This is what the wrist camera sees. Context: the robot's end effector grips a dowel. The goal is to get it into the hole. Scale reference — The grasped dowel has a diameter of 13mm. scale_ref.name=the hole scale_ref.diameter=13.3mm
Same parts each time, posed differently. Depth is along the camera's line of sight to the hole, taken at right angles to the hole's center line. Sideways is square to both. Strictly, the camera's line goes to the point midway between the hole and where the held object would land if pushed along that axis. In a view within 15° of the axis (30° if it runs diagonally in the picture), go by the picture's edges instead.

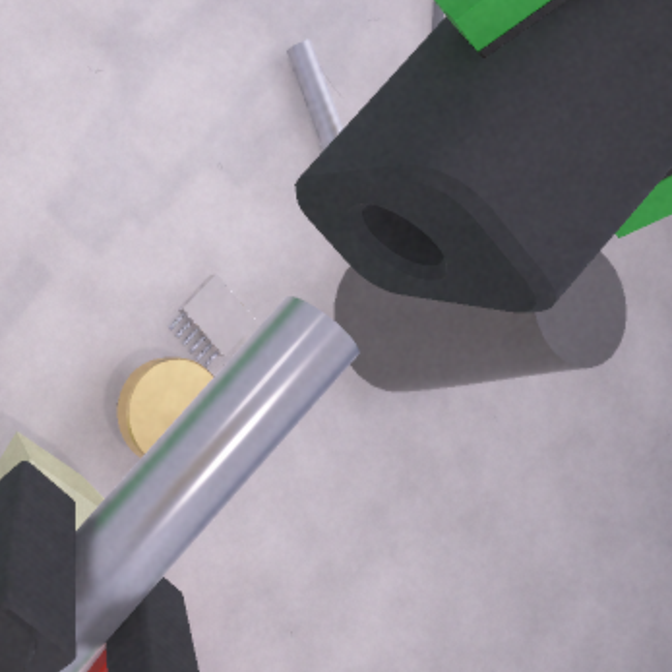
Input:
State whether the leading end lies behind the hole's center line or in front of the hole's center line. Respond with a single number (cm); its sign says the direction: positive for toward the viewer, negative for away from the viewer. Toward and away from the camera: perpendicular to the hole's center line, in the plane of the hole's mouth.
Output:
0.00

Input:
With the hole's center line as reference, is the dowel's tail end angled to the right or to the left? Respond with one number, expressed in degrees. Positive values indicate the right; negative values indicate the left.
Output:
0

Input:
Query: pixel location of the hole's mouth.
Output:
[394, 242]

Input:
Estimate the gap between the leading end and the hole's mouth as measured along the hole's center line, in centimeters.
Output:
1.68

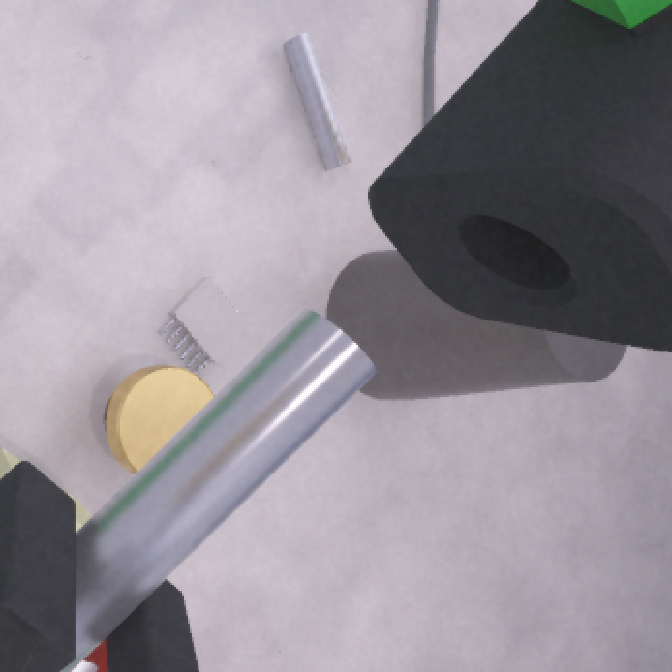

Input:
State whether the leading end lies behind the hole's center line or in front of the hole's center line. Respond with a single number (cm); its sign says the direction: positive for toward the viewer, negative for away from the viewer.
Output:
-1.14

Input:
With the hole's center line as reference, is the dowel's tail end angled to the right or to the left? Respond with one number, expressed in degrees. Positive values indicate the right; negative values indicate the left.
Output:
-4

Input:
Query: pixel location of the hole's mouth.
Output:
[503, 261]

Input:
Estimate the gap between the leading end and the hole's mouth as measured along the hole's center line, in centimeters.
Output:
1.71

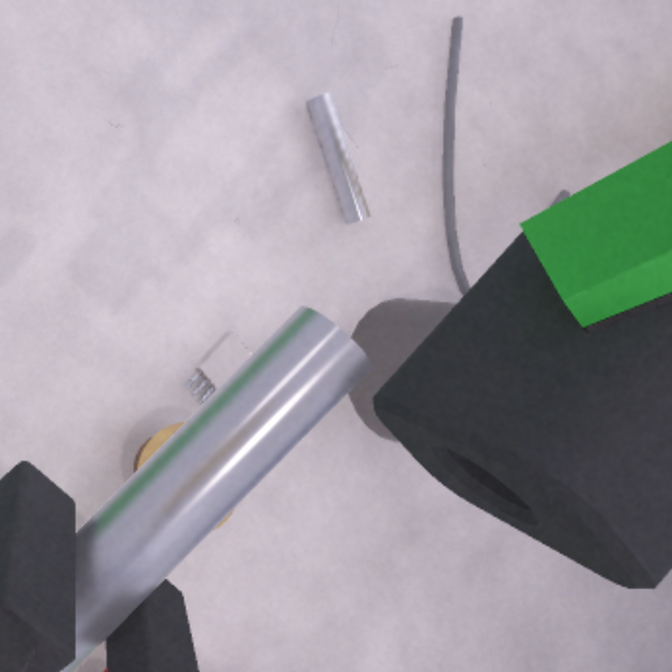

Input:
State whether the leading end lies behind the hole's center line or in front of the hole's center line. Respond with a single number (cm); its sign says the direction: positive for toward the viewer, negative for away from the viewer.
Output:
1.78

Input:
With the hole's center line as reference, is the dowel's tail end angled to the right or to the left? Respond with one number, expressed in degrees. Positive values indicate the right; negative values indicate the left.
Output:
-2

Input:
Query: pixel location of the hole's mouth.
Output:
[481, 484]

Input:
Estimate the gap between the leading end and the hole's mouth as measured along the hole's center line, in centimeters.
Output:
0.04

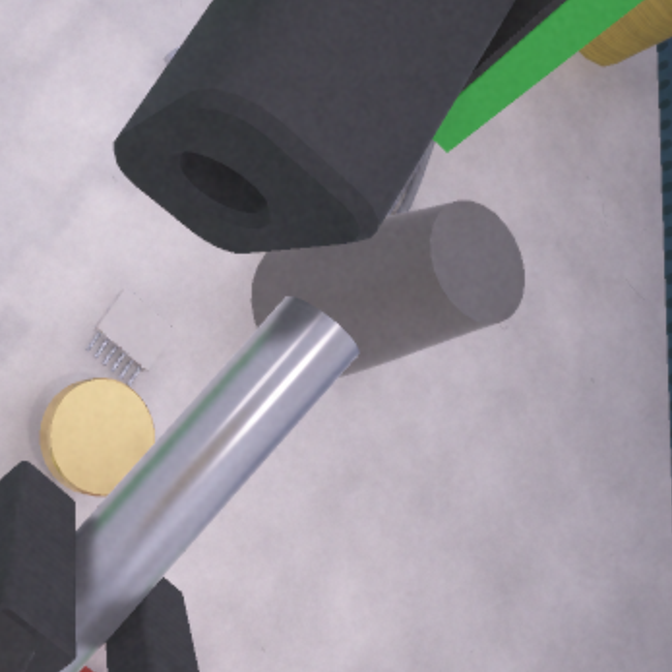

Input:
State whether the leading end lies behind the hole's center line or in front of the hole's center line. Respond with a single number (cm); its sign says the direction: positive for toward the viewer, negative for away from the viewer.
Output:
-1.48

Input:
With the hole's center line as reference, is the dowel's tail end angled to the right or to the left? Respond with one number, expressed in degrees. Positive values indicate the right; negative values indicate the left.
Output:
-10

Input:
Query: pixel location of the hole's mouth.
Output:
[216, 191]

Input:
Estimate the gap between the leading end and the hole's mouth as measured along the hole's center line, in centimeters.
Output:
0.41

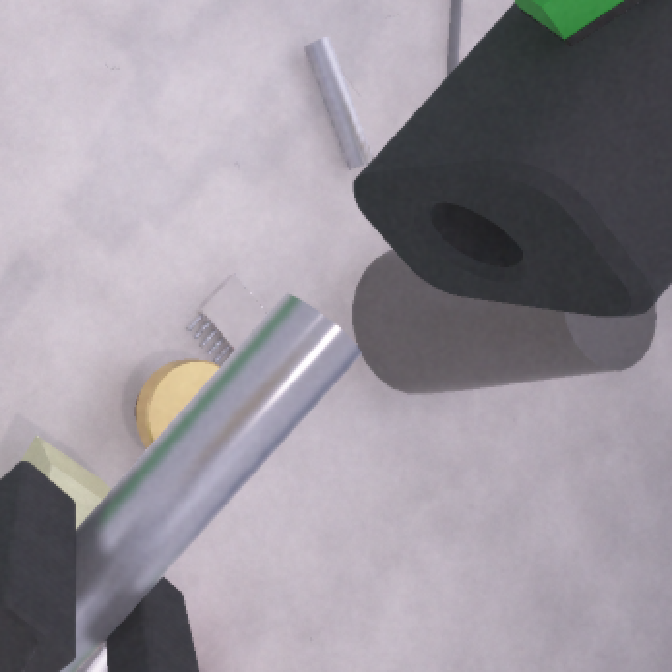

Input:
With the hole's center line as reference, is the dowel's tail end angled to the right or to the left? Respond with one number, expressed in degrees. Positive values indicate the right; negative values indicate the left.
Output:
0

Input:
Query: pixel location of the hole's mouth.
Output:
[467, 242]

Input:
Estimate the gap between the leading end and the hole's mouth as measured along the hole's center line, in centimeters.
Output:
2.24

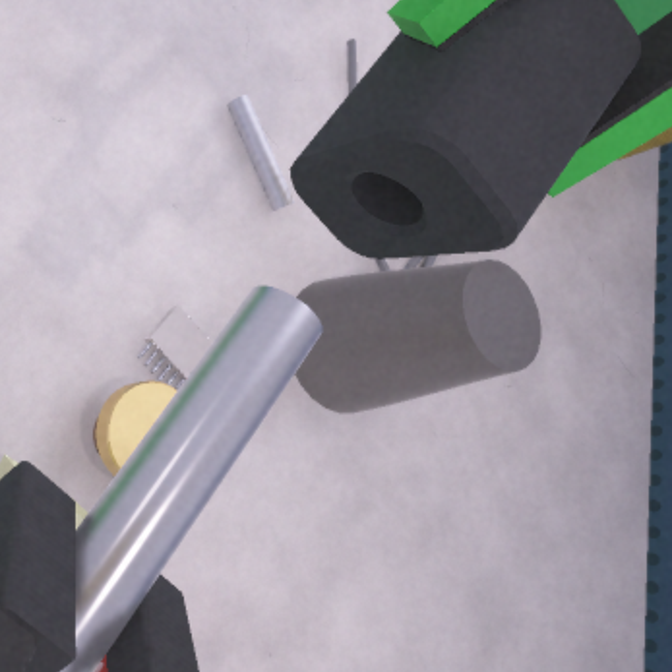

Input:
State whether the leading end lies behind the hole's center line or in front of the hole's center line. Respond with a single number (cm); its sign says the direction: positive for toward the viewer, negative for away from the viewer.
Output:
0.52

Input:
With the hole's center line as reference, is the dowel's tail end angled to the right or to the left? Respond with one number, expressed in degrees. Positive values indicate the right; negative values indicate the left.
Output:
2

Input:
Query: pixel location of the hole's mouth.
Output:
[381, 205]

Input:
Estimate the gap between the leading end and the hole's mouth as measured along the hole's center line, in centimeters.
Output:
2.93

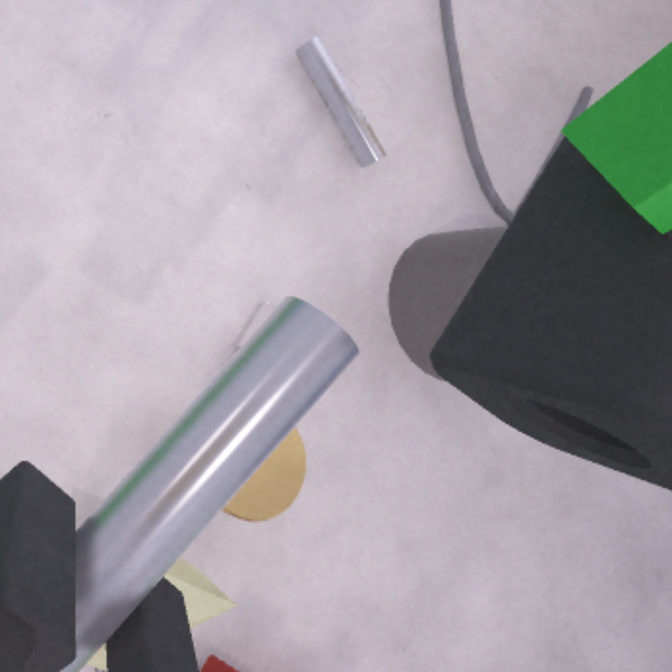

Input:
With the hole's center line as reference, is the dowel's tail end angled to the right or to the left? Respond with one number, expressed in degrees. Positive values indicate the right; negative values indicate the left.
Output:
-8

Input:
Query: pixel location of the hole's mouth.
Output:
[574, 431]

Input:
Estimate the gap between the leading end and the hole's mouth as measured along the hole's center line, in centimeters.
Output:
0.43

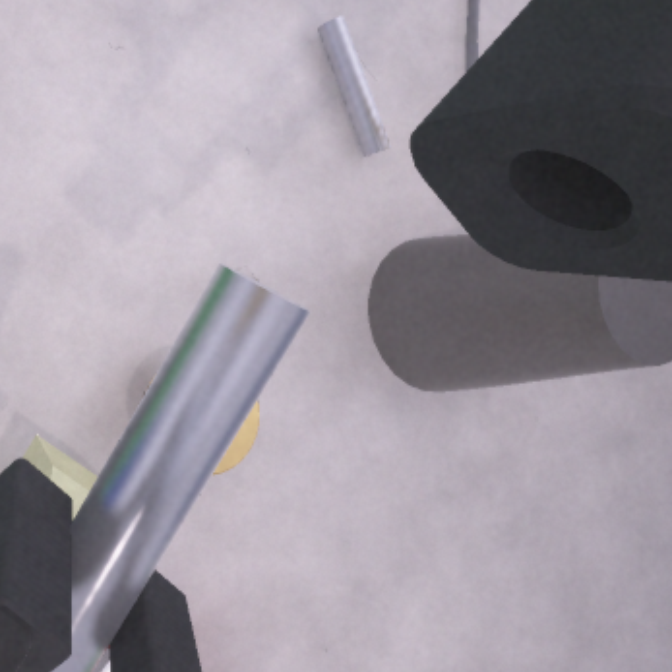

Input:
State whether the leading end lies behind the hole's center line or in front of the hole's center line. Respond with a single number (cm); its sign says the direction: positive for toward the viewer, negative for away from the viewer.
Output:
-0.49

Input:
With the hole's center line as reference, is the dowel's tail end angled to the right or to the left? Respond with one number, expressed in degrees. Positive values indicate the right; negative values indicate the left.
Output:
10

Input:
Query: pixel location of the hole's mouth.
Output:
[557, 200]

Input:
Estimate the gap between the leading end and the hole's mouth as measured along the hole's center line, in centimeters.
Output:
2.80
